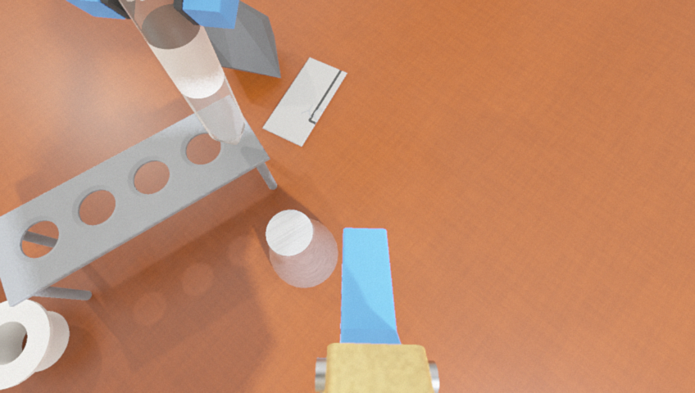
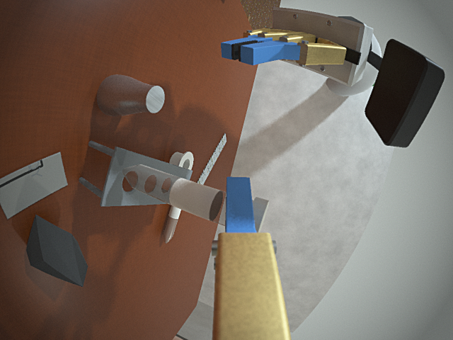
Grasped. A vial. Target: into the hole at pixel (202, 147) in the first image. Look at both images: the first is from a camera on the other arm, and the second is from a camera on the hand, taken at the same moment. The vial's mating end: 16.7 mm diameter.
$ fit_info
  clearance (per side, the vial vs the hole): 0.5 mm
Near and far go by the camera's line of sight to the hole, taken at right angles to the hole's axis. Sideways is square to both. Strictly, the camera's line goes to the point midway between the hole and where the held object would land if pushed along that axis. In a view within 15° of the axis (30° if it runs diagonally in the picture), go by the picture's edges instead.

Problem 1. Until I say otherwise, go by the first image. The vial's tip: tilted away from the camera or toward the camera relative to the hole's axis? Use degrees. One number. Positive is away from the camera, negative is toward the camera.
+2.3
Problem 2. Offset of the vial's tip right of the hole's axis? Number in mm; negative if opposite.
+14.1
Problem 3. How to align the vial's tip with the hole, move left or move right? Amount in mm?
Left, 14.1 mm
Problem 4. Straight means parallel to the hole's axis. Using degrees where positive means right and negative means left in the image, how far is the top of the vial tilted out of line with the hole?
2.2°
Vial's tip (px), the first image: (234, 141)
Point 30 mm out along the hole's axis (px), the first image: (173, 114)
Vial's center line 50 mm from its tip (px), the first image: (198, 74)
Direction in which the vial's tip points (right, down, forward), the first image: [-0.03, 0.32, 0.95]
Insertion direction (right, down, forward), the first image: [0.03, 0.33, 0.94]
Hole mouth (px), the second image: (131, 182)
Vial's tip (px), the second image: (124, 170)
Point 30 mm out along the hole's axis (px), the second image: (160, 195)
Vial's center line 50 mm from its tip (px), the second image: (181, 193)
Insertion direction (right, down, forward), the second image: [-0.92, -0.29, 0.27]
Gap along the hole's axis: 4.1 mm
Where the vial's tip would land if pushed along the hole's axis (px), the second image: (120, 169)
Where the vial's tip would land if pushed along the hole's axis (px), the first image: (237, 145)
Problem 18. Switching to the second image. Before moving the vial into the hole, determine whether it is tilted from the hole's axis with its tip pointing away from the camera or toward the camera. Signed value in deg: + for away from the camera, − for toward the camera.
+2.8
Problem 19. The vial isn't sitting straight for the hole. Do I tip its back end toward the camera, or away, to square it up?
Away
